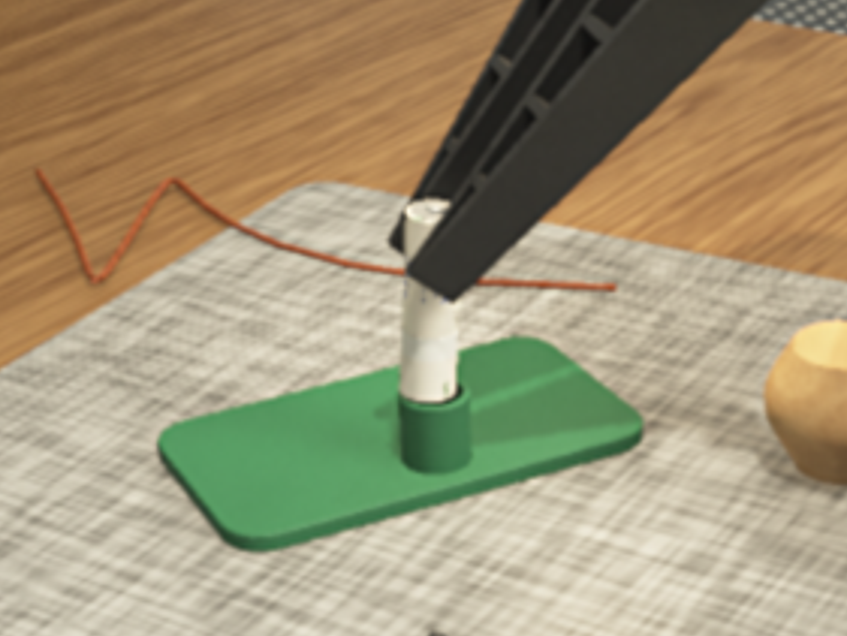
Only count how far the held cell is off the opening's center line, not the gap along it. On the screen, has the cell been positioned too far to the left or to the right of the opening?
It has been positioned too far to the left.

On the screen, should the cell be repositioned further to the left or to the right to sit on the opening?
It should be repositioned further to the right.

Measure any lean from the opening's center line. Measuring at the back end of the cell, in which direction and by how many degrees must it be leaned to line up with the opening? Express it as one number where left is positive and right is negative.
+5°
